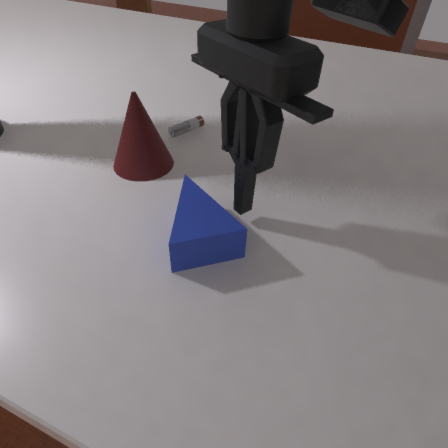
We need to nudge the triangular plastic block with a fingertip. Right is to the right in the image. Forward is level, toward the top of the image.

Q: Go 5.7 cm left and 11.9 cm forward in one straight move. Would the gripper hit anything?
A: No.
